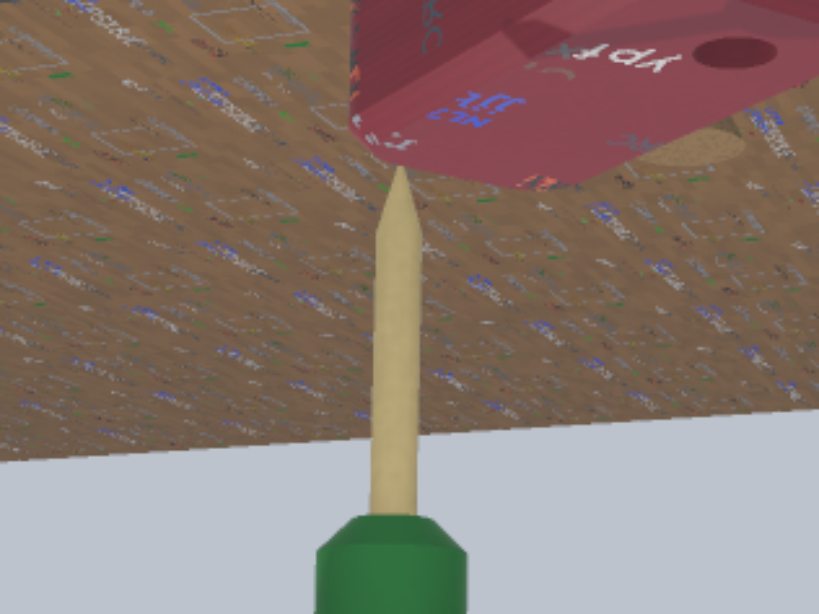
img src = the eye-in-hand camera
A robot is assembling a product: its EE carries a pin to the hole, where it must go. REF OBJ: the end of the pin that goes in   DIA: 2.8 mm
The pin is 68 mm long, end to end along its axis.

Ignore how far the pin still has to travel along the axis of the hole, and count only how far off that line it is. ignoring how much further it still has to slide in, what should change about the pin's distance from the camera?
make it closer

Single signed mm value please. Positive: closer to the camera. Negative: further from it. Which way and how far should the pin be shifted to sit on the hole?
2.8

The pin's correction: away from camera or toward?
Toward the camera.

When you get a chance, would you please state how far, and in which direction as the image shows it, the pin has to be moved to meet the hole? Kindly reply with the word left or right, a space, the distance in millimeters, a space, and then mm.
right 20.0 mm
